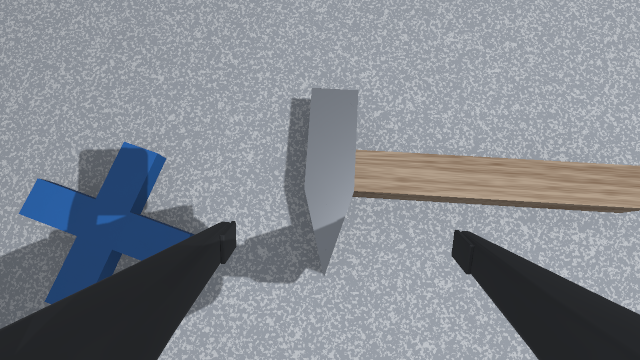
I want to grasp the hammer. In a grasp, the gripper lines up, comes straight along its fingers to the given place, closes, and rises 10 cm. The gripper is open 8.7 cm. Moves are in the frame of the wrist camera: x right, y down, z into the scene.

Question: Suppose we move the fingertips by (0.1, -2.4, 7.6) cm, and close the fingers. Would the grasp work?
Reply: Yes
